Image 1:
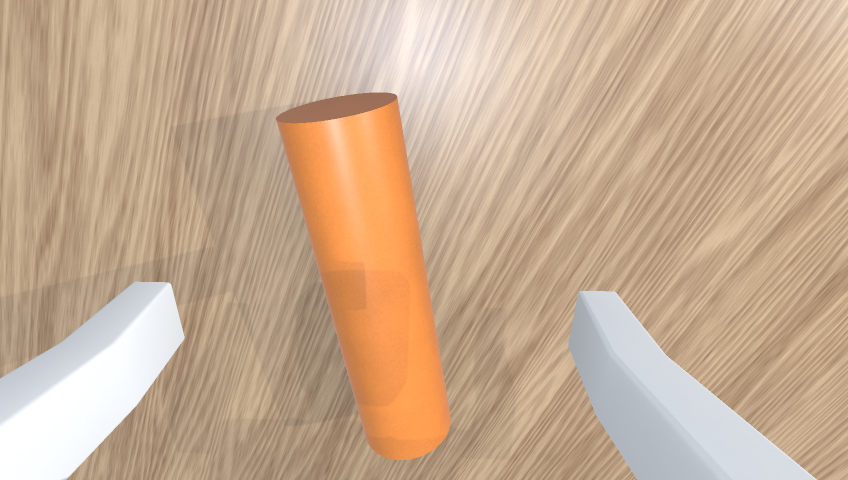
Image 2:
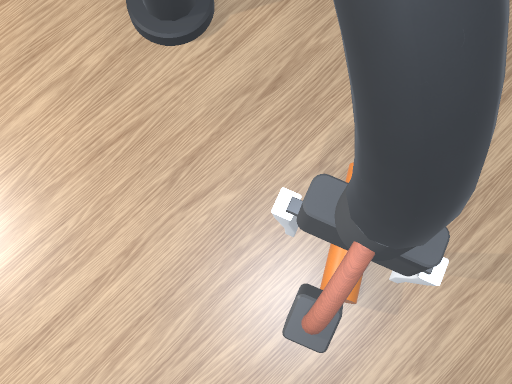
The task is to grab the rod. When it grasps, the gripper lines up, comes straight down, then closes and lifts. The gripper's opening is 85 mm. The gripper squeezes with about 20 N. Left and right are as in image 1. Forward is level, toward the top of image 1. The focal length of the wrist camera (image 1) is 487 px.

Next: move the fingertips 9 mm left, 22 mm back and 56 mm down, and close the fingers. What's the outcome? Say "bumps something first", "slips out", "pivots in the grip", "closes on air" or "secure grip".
secure grip
